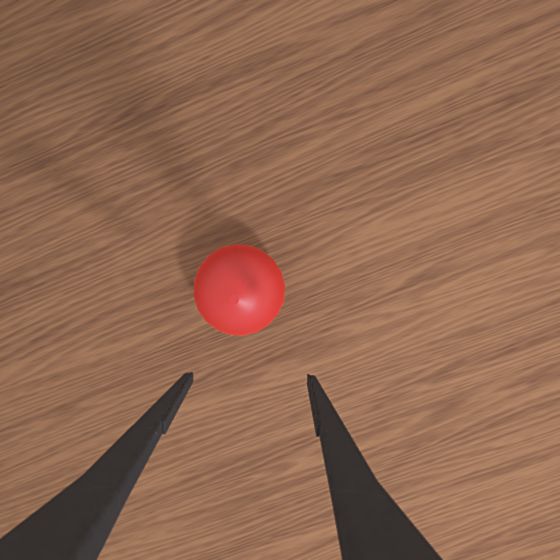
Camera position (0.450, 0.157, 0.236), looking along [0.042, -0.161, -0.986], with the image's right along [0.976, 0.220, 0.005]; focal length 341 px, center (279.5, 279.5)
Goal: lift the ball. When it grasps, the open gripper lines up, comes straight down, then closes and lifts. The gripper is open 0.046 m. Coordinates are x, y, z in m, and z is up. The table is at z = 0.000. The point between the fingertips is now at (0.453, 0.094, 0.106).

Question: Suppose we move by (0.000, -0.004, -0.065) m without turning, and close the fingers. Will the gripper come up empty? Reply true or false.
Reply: true

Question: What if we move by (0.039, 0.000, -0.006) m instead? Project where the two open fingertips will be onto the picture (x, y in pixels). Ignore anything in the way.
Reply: (286, 388) and (393, 390)

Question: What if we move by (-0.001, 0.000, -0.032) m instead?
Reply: (206, 347) and (298, 349)

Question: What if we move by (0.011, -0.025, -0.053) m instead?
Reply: (227, 379) and (308, 380)

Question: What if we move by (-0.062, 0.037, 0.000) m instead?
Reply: (50, 254) and (171, 256)
